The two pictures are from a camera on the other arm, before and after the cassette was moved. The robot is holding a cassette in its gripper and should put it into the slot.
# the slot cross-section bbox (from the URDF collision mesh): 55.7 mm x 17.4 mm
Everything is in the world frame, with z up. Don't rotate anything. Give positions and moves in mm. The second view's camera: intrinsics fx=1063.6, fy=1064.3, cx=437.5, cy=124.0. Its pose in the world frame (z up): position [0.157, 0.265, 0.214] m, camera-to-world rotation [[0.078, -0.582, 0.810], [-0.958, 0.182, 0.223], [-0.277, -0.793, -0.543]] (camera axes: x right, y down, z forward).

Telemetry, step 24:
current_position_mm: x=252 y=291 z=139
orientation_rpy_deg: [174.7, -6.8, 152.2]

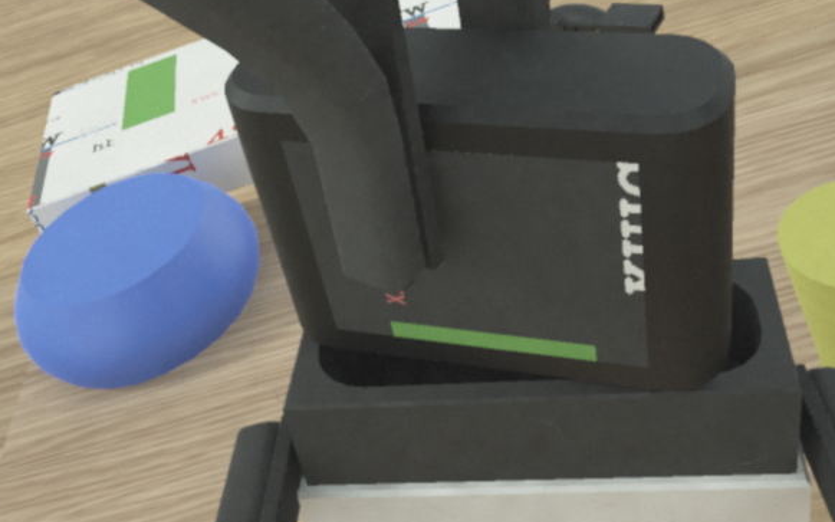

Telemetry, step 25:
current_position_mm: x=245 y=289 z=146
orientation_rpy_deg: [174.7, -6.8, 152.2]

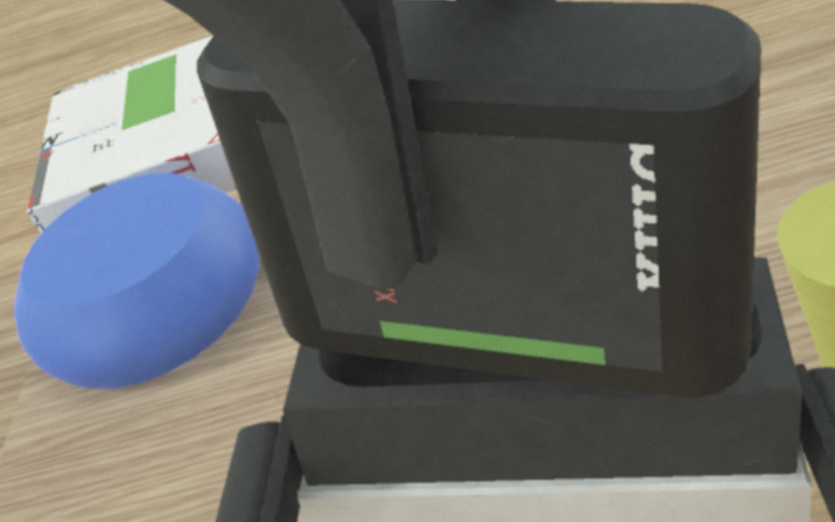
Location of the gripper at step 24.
x=252 y=291 z=139
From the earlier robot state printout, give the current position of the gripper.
x=245 y=289 z=146
